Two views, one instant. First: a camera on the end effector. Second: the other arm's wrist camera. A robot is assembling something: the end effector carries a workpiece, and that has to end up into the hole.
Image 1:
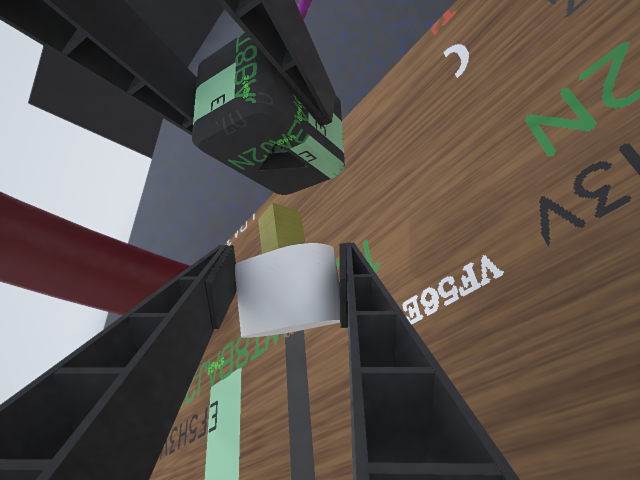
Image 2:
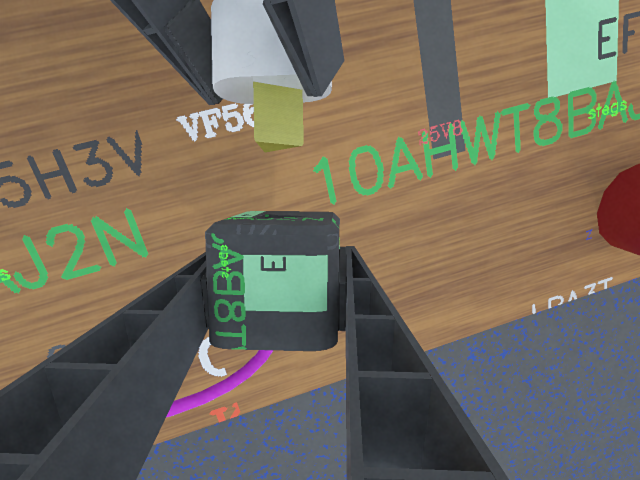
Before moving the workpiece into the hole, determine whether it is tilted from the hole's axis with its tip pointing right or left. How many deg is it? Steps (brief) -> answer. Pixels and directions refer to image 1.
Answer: Tip at (277, 211)
30 mm back along its center line: (287, 290)
If it were straight, that would be at (277, 289)
The difference has a component of 10.5 px right
At about 2.88 px/mm, that's 10.5 / 2.88 = 3.6 mm
Its rear end leans asin(3.6 / 30) = 7° that way, so its tip points left
Answer: left, 7°

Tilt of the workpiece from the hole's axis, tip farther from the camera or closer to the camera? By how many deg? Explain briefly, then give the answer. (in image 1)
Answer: Tip at (277, 211)
30 mm back along its center line: (287, 290)
If it were straight, that would be at (277, 289)
The difference has a component of 2.1 px farther from the camera
At about 0.74 px/mm, that's 2.1 / 0.74 = 2.8 mm
Its rear end leans asin(2.8 / 30) = 5° that way, so its tip points closer to the camera
Answer: closer, 5°

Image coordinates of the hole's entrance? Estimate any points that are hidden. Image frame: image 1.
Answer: (281, 161)

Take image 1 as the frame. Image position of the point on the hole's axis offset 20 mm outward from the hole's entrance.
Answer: (281, 206)

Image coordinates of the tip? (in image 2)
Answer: (274, 146)

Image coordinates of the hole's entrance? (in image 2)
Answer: (276, 216)

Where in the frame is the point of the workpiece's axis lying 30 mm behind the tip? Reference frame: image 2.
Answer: (272, 54)

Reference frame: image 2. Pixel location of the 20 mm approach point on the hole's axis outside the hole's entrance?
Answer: (276, 156)

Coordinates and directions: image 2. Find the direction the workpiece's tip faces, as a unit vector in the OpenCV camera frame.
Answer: [0.02, 1.00, 0.01]

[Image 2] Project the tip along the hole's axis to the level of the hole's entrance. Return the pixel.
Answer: (275, 216)

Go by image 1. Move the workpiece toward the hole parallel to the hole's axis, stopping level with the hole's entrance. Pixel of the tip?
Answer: (277, 158)

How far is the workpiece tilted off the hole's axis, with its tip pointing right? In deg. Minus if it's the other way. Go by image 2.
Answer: 0
